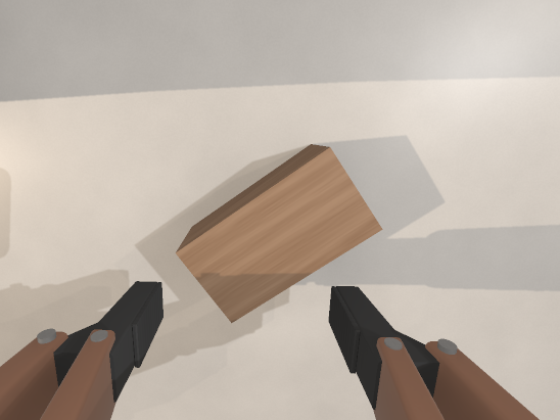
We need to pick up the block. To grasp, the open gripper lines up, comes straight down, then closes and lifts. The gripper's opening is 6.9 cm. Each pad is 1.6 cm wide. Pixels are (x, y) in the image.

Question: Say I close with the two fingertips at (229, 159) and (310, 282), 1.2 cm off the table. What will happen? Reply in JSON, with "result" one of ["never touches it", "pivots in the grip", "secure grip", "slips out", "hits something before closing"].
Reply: {"result": "secure grip"}
